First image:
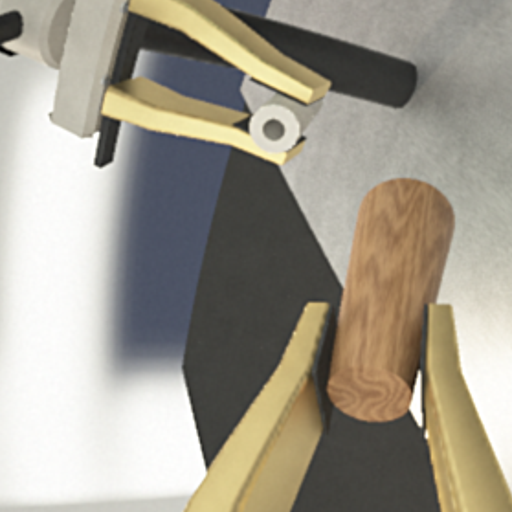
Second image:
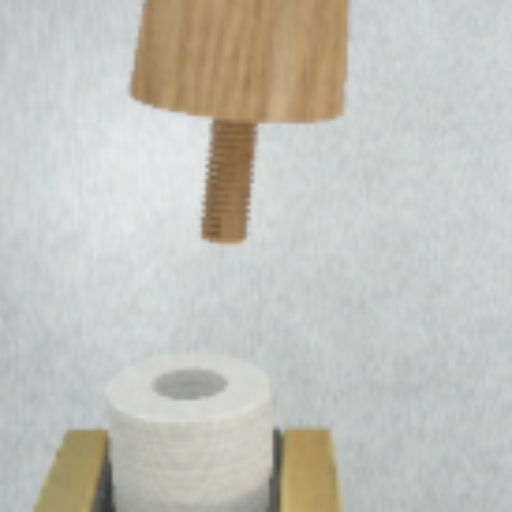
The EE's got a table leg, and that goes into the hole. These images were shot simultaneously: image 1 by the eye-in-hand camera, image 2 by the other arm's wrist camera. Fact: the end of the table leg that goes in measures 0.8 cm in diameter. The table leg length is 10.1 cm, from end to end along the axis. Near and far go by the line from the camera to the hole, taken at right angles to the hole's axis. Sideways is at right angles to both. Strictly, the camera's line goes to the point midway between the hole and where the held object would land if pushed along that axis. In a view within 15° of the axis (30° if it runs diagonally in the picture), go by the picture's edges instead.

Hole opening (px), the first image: (273, 129)
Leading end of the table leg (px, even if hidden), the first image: (413, 189)
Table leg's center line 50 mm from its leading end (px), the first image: (396, 267)
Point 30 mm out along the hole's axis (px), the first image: (249, 158)
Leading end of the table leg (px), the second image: (223, 237)
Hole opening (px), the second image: (189, 383)
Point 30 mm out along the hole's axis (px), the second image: (182, 128)
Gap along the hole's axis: 0.5 mm
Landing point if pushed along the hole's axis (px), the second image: (223, 240)
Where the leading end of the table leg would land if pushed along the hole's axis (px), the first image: (413, 188)
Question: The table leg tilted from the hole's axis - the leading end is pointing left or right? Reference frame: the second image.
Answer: Left
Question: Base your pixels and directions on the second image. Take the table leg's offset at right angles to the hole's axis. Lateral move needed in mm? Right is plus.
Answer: -5.1 mm
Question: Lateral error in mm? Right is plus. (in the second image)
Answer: 5.1 mm
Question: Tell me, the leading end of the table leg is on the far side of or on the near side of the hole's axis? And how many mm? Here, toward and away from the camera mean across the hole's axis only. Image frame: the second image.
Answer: Far side, 57.3 mm
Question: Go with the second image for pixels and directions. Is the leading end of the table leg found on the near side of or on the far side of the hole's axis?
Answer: Far side
